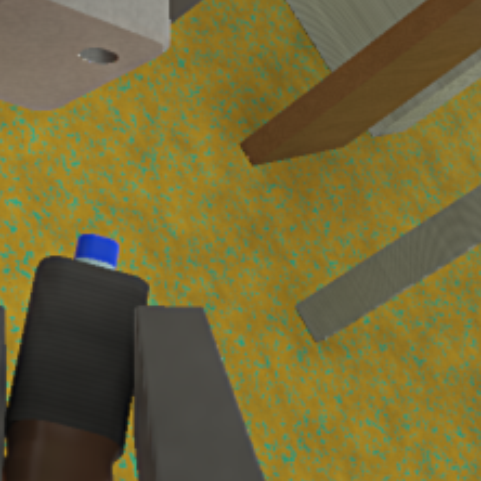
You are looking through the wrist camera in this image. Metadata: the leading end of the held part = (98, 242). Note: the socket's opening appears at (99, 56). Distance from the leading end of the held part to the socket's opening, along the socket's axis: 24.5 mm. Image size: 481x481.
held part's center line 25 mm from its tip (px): (59, 460)
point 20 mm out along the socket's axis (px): (100, 210)
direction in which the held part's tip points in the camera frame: [0.18, -0.80, 0.57]
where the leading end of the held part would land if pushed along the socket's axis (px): (96, 48)

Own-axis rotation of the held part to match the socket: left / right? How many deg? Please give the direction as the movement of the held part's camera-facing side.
right, 26.5 degrees

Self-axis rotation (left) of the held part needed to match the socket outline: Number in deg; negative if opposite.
-26.5

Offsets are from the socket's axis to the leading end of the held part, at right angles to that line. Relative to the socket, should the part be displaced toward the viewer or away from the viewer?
Away from the viewer

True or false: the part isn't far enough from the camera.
True

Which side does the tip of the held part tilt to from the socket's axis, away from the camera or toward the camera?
away

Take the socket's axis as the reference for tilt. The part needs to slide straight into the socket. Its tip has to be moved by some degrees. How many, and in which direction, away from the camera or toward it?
8.2 degrees, toward the camera.

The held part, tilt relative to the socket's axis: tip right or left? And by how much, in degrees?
right, 9.9 degrees
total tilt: 12.8 degrees
